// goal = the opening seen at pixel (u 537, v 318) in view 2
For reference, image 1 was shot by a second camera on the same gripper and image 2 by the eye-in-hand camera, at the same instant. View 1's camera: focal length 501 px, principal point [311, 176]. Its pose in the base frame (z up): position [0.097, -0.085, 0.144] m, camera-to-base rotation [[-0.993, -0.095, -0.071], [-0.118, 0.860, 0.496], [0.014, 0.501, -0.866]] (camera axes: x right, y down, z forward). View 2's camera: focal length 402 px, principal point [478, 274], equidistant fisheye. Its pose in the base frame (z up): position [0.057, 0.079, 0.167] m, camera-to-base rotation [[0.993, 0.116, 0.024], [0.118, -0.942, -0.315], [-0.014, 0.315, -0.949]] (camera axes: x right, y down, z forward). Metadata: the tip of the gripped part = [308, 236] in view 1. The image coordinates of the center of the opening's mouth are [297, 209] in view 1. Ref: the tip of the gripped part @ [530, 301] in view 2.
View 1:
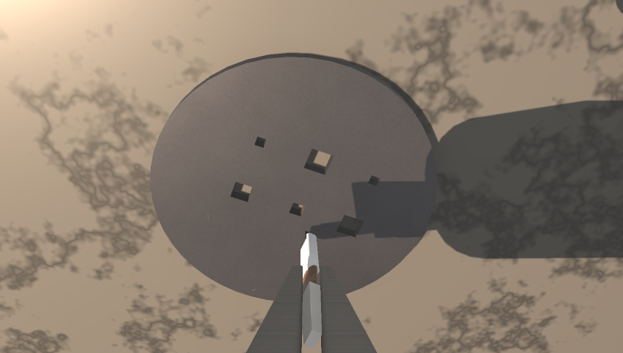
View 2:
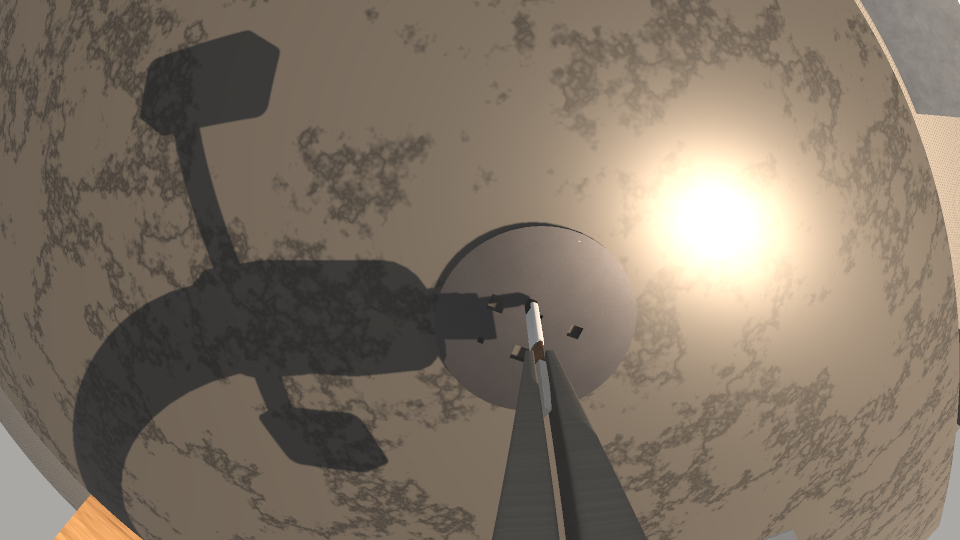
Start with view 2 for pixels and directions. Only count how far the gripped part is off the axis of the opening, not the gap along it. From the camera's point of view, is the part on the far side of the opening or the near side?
The near side
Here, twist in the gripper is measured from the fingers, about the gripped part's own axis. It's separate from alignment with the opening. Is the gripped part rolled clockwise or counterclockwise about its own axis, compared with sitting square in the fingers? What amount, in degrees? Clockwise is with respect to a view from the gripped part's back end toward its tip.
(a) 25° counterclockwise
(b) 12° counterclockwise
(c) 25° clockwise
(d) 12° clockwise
c
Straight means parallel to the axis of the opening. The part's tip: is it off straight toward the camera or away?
Toward, by 14°.
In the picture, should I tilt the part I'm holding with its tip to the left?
Yes
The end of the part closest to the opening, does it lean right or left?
It leans right.
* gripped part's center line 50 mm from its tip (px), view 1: [311, 316]
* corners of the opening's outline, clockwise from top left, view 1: [293, 202], [305, 206], [300, 216], [288, 212]
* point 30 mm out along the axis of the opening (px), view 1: [296, 269]
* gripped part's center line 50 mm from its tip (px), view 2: [542, 390]
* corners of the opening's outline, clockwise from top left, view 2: [534, 312], [543, 315], [539, 324], [530, 320]
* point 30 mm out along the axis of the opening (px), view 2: [546, 351]
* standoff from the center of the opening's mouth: 3 mm
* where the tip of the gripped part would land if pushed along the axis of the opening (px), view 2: [530, 299]
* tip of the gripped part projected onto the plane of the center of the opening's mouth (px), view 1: [308, 231]
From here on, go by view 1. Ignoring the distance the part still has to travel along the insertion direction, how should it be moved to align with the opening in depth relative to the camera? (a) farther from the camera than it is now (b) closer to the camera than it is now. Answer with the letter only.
b
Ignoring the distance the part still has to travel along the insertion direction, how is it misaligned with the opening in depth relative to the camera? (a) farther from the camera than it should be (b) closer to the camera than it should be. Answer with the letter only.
a
